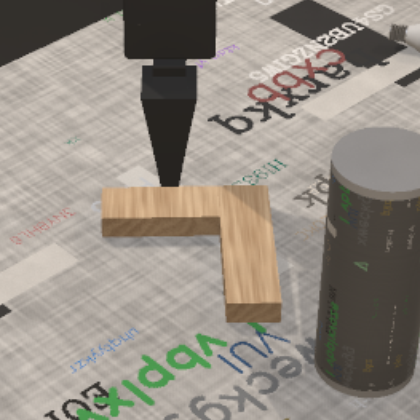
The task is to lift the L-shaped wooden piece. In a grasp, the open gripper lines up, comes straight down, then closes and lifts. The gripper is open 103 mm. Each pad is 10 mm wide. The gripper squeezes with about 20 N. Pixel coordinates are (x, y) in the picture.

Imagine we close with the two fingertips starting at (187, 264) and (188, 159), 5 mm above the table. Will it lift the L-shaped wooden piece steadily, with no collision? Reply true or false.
true
